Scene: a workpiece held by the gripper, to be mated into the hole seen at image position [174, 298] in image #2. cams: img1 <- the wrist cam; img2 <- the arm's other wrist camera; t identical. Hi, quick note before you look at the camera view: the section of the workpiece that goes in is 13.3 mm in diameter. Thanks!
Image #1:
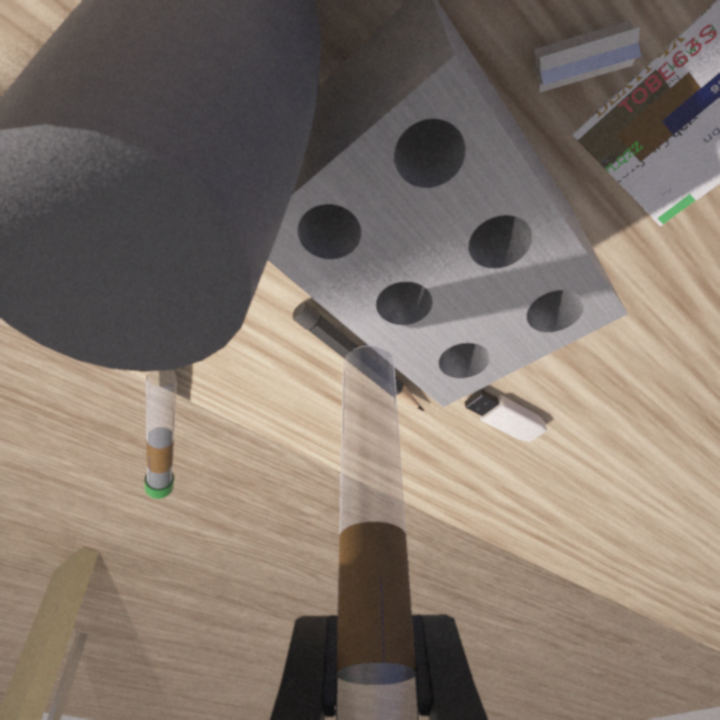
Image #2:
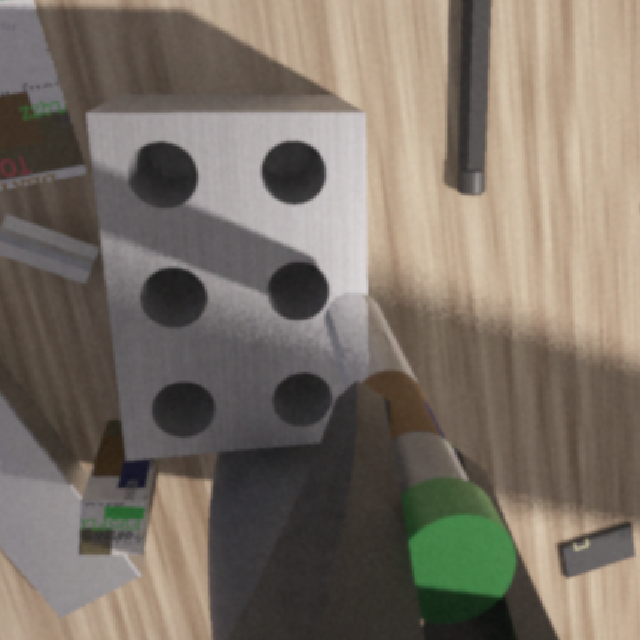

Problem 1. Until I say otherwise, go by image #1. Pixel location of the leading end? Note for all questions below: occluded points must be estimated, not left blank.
[368, 361]
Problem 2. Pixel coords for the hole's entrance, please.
[499, 243]
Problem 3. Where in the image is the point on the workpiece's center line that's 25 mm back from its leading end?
[370, 440]
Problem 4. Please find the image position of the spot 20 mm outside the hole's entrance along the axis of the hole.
[516, 293]
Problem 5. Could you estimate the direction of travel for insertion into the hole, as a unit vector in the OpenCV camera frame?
[-0.01, -0.72, 0.70]
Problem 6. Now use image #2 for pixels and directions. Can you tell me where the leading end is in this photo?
[352, 317]
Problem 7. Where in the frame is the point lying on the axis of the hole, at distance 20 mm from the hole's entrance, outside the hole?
[167, 325]
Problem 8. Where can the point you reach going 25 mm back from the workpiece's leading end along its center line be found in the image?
[368, 356]
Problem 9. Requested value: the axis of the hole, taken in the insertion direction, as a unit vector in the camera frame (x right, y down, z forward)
[-0.24, -0.30, 0.92]
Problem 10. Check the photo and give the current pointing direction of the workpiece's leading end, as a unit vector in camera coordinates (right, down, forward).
[-0.24, -0.30, 0.92]
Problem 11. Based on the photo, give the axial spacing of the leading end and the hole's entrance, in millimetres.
16.3
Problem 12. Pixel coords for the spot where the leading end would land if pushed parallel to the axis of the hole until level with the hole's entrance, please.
[344, 296]
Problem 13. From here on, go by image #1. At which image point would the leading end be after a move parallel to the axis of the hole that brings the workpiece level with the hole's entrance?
[367, 320]
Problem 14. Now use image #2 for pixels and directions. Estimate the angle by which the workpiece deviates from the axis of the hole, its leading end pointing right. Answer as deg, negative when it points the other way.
0
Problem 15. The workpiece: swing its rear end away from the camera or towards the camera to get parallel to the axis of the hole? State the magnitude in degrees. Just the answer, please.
0°
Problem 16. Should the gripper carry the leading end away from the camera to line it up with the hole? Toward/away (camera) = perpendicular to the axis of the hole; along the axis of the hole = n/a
No
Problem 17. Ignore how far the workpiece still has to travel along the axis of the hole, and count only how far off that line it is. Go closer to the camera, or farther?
Closer.
